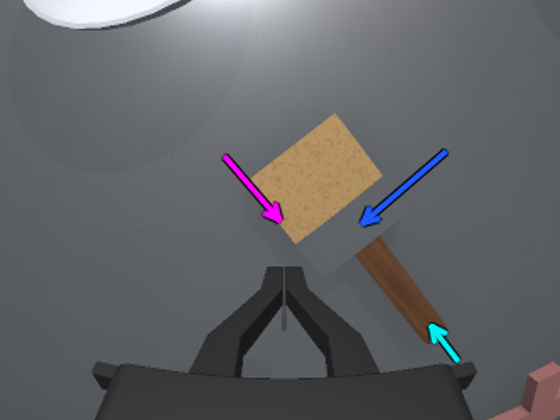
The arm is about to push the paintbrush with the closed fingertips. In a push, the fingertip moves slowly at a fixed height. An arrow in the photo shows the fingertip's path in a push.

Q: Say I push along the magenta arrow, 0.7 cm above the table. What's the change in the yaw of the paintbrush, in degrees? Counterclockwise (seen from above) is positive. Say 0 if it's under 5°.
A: 13
